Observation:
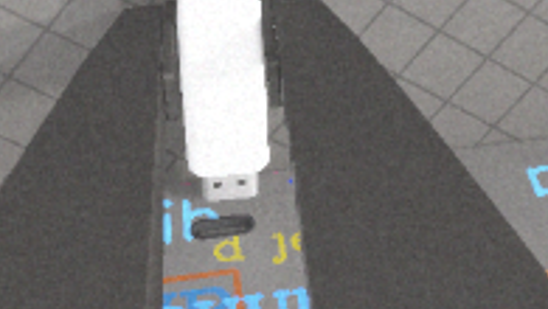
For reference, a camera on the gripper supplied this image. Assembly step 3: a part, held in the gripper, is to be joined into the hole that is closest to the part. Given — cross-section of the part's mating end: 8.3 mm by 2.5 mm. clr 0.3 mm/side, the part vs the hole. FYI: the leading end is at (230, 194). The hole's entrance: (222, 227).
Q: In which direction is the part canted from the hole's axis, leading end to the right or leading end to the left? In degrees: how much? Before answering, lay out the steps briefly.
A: Leading end at (230, 194)
30 mm back along its center line: (220, 36)
If it were straight, that would be at (220, 36)
The difference has a component of 0.0 px to the left
At about 7.05 px/mm, that's 0.0 / 7.05 = 0.0 mm
Its rear end leans asin(0.0 / 30) = 0° that way
Answer: 0°
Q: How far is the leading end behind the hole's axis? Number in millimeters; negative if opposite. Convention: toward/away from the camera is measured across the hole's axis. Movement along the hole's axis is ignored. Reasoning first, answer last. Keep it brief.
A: Leading end at (230, 194), hole at (222, 227)
Gap along the axis ≈ 2.8 mm
Pushed straight in, it lands at (231, 208)
Its miss has a component of 18.0 px away from the viewer
Scale that way ≈ 4.81 px/mm
Offset = 18.0 / 4.81 = 3.7 mm
Answer: 3.7
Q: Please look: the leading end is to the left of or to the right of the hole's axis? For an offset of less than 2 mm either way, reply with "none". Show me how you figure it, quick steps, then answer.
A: Leading end at (230, 194), hole at (222, 227)
Gap along the axis ≈ 2.8 mm
Pushed straight in, it lands at (231, 208)
Its miss has a component of 9.9 px to the right
Scale that way ≈ 6.62 px/mm
Offset = 9.9 / 6.62 = 1.5 mm
Answer: none
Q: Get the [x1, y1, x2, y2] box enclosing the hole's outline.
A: [193, 216, 252, 237]
